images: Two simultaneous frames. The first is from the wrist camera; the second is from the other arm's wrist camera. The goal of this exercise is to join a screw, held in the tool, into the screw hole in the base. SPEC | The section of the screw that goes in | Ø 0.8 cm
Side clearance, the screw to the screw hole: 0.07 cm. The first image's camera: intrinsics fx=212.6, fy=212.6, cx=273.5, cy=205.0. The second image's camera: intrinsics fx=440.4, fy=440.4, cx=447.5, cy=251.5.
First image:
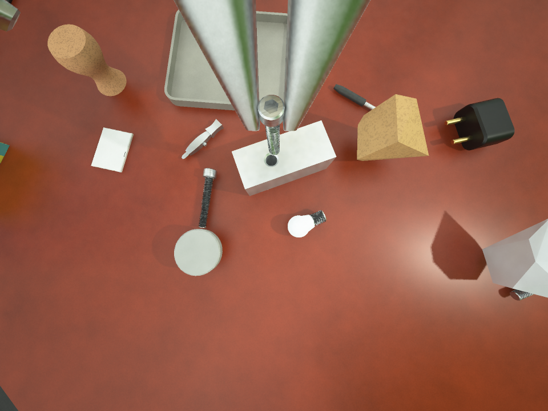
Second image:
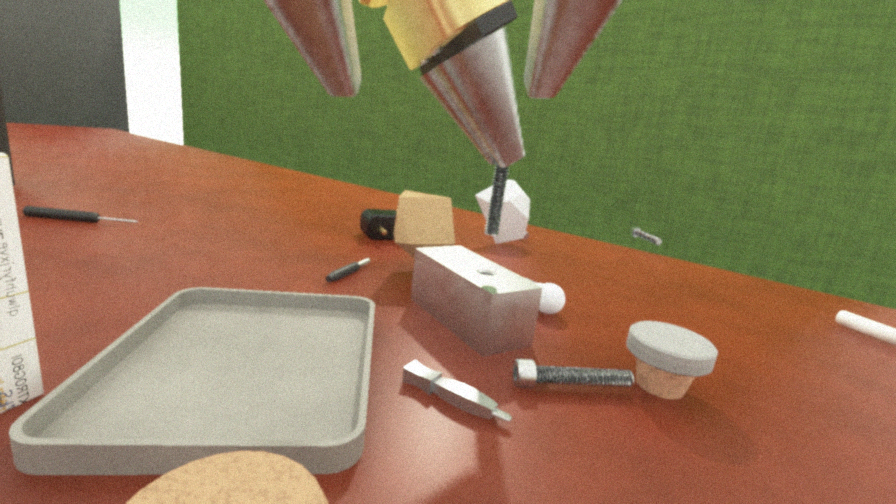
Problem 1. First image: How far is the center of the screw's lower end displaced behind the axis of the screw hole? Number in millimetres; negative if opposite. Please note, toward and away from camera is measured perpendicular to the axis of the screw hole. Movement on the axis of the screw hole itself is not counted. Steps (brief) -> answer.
The first image: tip at [274, 150], screw hole at [271, 159]
The second image: tip at [491, 233], screw hole at [486, 272]
Let g be the gap along the axis, d the offset away from the first image's camera, and s the offset to the right in the first image
s ≈ 2.3 mm
In the first image it looks 6.5 mm out along the axis: 0.32 g + 0.95 d - 0.02 s = 6.5
In the second image it looks 21.0 mm out along the axis: 0.95 g - 0.1 d + 0.28 s = 21.0
Solving: g = 21.4 mm, d = -0.3 mm
Final answer: -0.3
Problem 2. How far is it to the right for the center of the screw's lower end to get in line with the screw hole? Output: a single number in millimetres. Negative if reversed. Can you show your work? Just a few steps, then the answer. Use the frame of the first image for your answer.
Tip at [274, 150], screw hole at [271, 159]
Gap along the axis ≈ 21.3 mm
Pushed straight in, it lands at [274, 160]
Its miss has a component of 2.8 px to the right
Scale that way ≈ 1.24 px/mm
Offset = 2.8 / 1.24 = 2.3 mm
Final answer: -2.3
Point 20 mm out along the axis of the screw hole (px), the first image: [271, 150]
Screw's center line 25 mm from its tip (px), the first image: [273, 134]
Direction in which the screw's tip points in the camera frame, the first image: [0.03, 0.11, 0.99]
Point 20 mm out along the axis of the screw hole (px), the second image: [491, 237]
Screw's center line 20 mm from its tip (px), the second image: [497, 197]
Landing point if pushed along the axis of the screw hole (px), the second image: [486, 270]
